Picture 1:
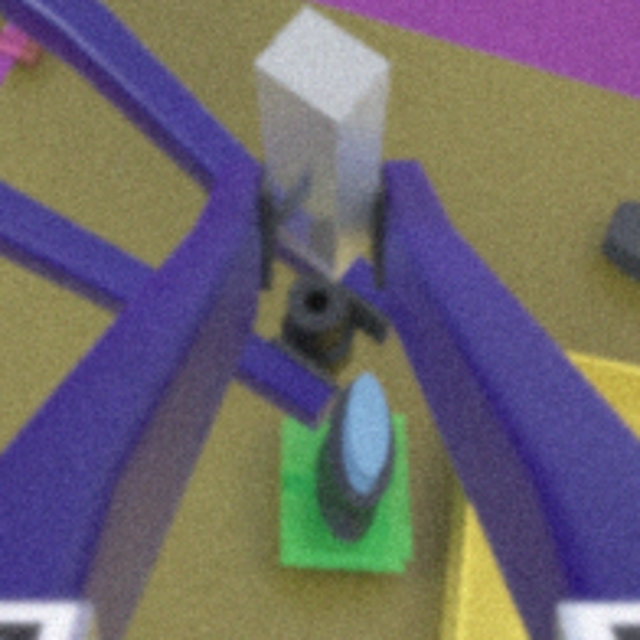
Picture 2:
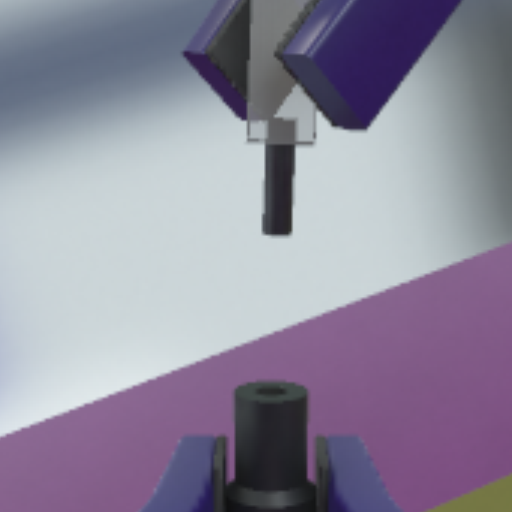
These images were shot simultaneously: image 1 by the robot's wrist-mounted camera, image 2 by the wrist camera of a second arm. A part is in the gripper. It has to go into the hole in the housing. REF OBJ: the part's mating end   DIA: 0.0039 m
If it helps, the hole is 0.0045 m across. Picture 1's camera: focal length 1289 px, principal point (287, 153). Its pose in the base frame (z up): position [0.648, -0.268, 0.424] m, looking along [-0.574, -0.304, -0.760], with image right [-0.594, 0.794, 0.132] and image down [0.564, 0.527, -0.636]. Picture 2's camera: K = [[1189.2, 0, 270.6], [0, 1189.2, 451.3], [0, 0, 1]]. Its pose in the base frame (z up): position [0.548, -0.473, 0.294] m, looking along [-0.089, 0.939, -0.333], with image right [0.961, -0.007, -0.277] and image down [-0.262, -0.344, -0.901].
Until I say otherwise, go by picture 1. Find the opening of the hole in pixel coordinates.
(317, 300)
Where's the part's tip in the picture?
(323, 263)
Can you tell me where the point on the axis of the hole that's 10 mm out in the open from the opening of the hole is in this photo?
(316, 279)
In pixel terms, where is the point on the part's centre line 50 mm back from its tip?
(322, 125)
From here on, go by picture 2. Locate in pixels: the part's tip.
(276, 234)
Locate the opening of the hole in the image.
(271, 391)
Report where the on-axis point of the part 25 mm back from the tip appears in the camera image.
(285, 36)
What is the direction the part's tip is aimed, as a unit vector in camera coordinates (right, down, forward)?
[-0.05, 0.95, 0.30]
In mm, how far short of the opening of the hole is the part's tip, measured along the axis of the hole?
21 mm
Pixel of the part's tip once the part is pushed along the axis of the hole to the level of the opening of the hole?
(276, 387)
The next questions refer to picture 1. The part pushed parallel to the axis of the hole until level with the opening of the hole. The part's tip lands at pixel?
(323, 310)
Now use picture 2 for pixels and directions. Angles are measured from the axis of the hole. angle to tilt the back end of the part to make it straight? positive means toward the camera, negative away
+2.0°
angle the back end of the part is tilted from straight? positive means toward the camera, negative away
-2.0°
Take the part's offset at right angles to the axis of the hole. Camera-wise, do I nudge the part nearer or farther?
nearer
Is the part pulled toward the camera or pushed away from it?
pushed
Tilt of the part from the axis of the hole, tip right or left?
Left
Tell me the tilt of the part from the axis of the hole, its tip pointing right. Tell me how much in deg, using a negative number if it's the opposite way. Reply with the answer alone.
-2.6
